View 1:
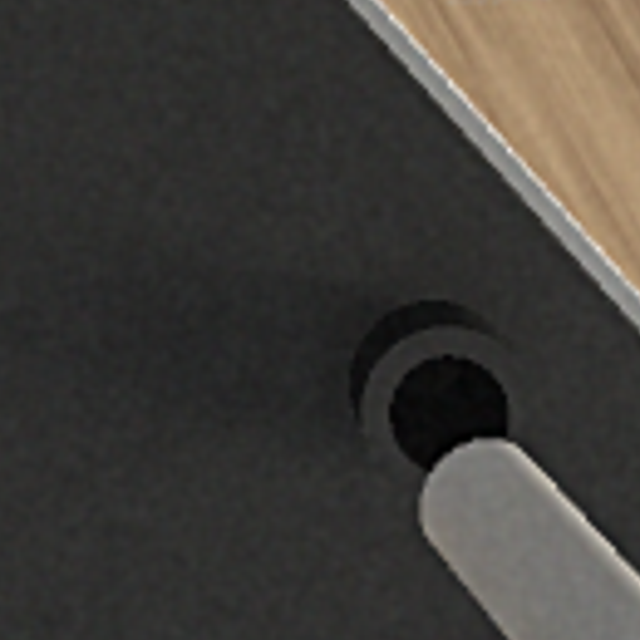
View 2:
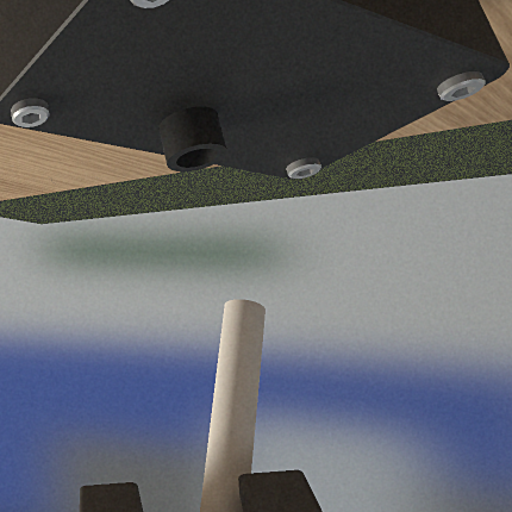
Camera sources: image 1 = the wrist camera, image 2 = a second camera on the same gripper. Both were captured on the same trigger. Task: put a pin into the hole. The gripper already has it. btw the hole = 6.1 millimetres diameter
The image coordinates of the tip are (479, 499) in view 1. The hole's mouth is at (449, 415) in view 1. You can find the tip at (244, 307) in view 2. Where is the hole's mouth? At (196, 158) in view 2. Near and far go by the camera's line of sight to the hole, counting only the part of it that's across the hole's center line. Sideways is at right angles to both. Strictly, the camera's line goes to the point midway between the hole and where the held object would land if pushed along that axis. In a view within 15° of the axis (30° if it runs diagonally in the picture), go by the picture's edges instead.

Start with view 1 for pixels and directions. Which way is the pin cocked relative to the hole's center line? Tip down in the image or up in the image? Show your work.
Tip at (479, 499)
10 mm back along its center line: (589, 626)
If it were straight, that would be at (514, 572)
The difference has a component of 59.0 px down in the image
At about 26.38 px/mm, that's 59.0 / 26.38 = 2.2 mm
Its tail end leans asin(2.2 / 10) = 13° that way, so its tip points up in the image
Final answer: up

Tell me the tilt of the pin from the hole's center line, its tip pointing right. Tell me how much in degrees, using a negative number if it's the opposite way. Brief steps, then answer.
Tip at (479, 499)
10 mm back along its center line: (589, 626)
If it were straight, that would be at (514, 572)
The difference has a component of 77.4 px right
At about 26.3 px/mm, that's 77.4 / 26.3 = 2.9 mm
Its tail end leans asin(2.9 / 10) = 17° that way, so its tip points left
Final answer: -17

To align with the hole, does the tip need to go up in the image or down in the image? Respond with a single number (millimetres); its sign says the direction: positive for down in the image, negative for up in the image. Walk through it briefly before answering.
Tip at (479, 499), hole at (449, 415)
Gap along the axis ≈ 23.9 mm
Pushed straight in, it lands at (417, 368)
Its miss has a component of 46.5 px up in the image
Scale that way ≈ 19.72 px/mm
Offset = 46.5 / 19.72 = 2.4 mm
Final answer: +2.4

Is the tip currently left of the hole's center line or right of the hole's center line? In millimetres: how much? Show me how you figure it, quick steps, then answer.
Tip at (479, 499), hole at (449, 415)
Gap along the axis ≈ 23.9 mm
Pushed straight in, it lands at (417, 368)
Its miss has a component of 31.4 px left
Scale that way ≈ 19.67 px/mm
Offset = 31.4 / 19.67 = 1.6 mm
Final answer: left, 1.6 mm
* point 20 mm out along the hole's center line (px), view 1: (505, 529)
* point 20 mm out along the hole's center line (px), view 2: (226, 280)
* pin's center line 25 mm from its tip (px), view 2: (226, 485)
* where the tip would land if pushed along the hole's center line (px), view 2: (208, 162)

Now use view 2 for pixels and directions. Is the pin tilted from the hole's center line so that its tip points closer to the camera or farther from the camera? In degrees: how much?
farther, 14°

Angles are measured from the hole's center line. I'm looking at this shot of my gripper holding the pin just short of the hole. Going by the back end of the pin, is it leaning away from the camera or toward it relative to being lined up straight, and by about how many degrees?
Toward the camera, 14°

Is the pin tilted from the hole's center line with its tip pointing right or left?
right

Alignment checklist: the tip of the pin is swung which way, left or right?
right

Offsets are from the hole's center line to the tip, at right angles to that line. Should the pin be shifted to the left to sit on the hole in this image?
Yes

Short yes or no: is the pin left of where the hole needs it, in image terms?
No
